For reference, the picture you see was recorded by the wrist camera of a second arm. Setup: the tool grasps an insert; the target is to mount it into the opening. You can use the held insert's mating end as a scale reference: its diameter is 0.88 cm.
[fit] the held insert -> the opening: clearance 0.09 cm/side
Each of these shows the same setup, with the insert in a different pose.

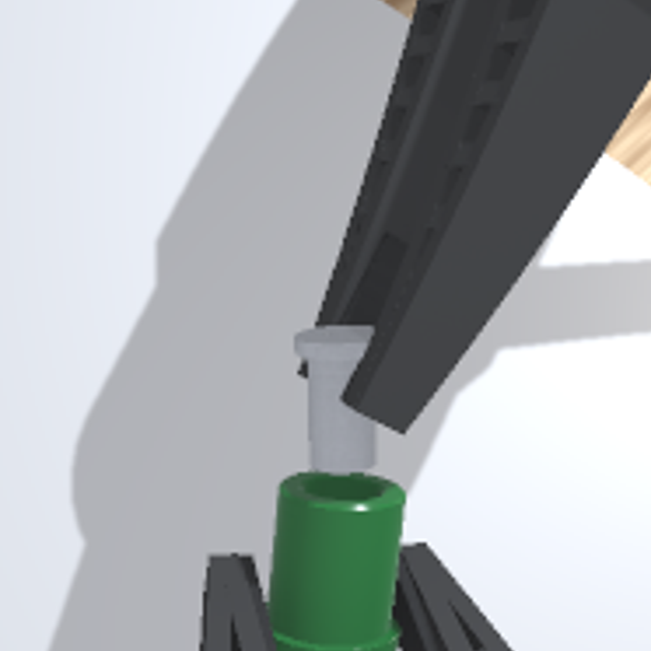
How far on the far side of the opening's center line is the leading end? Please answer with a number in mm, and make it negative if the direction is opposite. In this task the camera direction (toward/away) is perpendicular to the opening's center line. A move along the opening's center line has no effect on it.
-0.1
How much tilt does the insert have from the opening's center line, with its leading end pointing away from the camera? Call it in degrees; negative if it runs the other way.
2
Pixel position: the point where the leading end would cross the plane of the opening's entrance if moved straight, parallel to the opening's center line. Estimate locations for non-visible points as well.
x=340, y=487

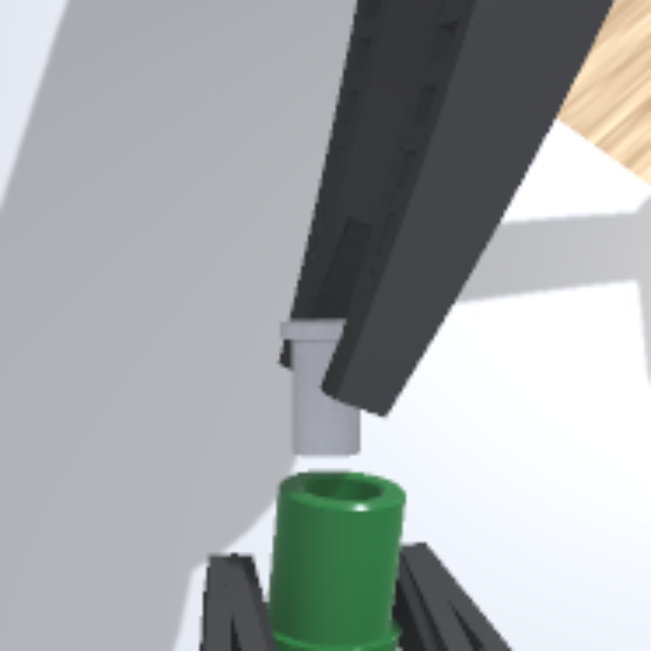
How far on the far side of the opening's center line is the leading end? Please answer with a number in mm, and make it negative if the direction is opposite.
1.0
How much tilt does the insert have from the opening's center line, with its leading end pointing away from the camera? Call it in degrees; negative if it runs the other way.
-6
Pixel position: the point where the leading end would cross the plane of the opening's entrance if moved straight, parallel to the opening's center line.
x=323, y=483

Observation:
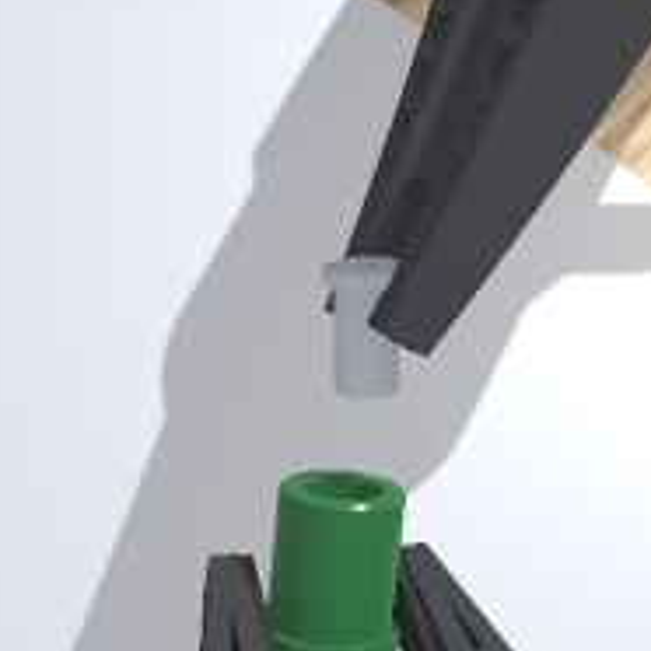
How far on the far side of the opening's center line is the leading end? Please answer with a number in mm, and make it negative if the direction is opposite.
9.3
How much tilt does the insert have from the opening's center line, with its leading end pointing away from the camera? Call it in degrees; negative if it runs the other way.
6
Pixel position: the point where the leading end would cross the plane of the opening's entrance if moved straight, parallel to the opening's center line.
x=359, y=469

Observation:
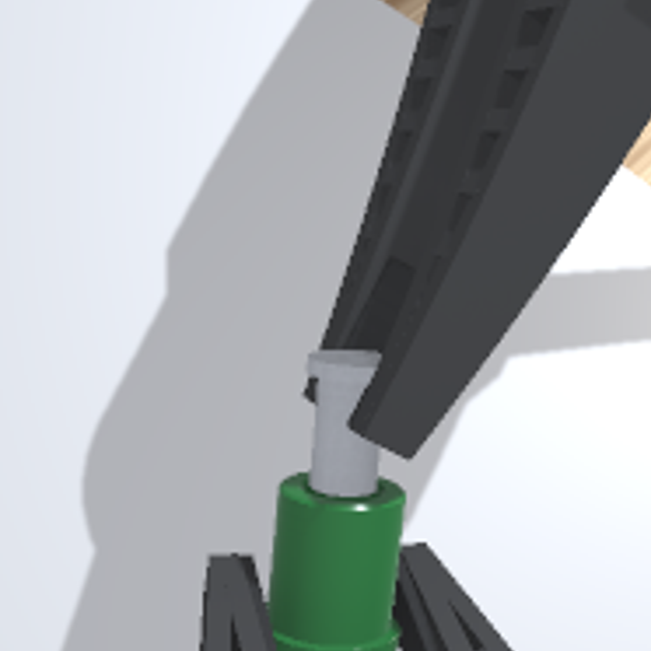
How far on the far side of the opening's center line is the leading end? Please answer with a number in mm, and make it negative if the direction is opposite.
0.0
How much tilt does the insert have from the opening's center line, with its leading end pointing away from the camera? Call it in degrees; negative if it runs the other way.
0
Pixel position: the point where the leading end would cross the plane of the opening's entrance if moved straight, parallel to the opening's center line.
x=342, y=487

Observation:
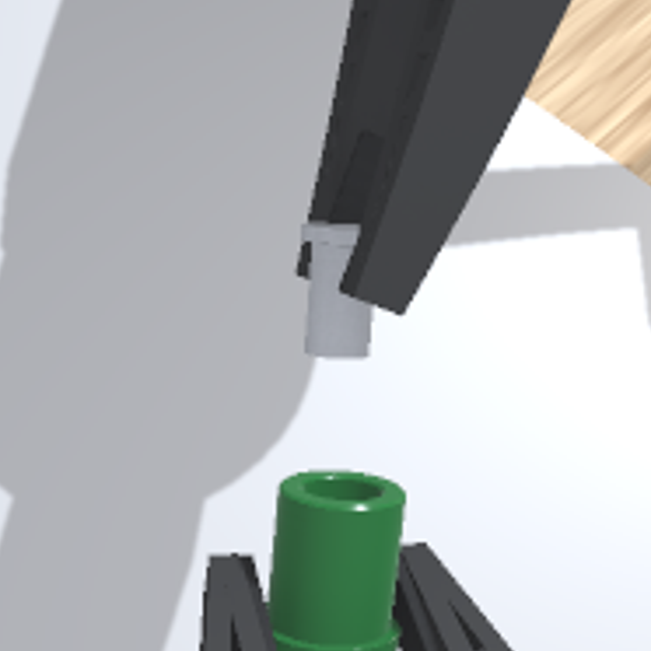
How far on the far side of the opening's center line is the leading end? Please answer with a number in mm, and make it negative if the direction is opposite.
8.0
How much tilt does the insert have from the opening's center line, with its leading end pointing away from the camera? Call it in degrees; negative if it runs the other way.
0
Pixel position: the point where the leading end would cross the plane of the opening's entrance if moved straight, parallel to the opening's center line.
x=327, y=469
